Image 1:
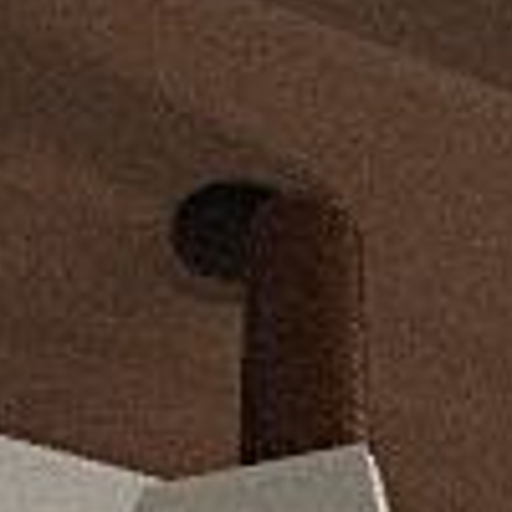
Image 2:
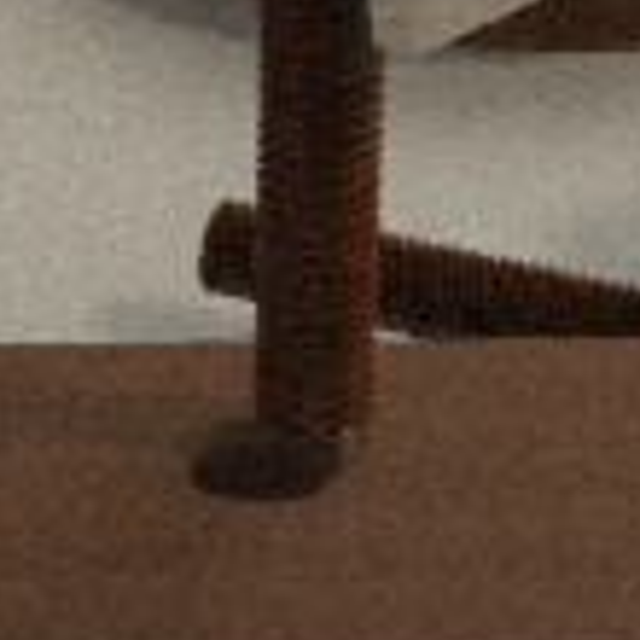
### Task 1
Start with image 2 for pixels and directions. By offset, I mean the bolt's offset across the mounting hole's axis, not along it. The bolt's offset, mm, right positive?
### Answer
4.4 mm
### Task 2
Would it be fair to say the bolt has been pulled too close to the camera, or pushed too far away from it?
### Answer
pushed
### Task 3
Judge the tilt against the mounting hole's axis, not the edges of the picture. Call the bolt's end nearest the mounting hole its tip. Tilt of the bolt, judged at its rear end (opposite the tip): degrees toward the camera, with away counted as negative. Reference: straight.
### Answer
3.0°
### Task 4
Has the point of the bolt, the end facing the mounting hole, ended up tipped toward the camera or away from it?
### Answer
Away from it
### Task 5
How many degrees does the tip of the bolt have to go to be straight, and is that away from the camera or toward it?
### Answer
3.0°, toward the camera
